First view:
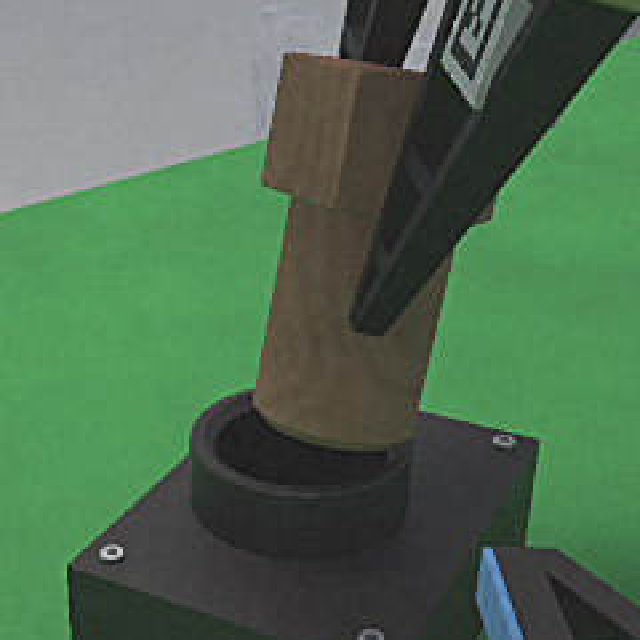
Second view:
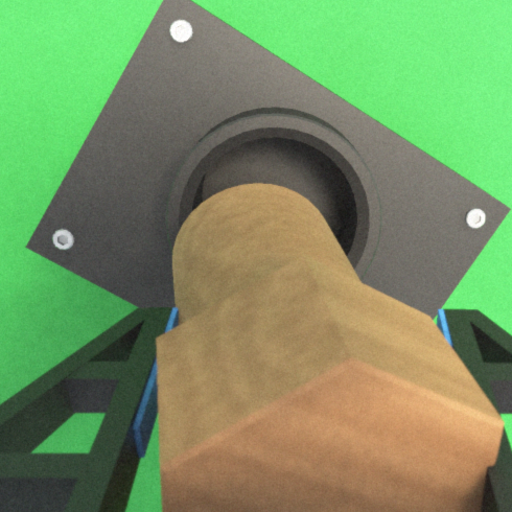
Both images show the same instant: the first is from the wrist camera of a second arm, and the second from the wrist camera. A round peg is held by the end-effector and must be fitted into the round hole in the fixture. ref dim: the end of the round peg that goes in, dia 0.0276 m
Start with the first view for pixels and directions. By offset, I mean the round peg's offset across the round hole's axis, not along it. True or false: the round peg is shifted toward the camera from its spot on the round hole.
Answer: True
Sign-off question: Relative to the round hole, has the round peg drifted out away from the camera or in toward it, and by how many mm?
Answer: In toward the camera, 3 mm
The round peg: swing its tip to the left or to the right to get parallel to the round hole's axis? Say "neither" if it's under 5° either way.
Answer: right
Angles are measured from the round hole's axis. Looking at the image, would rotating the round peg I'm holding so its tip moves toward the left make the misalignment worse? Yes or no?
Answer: Yes
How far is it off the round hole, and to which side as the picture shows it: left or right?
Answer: 5 mm to the right
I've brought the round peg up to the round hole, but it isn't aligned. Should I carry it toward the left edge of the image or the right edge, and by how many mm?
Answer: The left edge, 5 mm
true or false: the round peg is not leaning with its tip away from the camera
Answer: true
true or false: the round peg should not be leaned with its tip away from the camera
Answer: false
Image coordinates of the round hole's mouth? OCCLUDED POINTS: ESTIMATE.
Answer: (301, 434)
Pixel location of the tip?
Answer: (330, 424)
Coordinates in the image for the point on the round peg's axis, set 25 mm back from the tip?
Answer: (360, 282)
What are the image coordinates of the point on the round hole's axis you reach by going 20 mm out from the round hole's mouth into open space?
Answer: (305, 330)
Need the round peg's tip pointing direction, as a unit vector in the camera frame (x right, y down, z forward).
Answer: [-0.17, 0.94, 0.30]
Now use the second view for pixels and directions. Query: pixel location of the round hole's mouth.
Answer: (275, 222)
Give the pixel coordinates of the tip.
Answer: (253, 253)
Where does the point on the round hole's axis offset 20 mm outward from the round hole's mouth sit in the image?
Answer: (275, 255)
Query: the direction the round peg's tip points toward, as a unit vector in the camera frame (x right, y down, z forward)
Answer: [-0.25, -0.42, 0.88]
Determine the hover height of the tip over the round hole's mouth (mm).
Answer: 4
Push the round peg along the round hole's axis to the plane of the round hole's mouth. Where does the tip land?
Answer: (253, 246)
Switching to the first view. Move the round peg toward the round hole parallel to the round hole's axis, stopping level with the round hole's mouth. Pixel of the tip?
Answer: (329, 445)
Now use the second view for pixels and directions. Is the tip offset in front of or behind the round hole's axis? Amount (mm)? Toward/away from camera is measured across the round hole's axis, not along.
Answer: 5 mm behind
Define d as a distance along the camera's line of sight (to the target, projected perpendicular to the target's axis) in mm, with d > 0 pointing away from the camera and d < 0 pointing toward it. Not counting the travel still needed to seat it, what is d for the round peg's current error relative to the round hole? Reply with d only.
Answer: 5
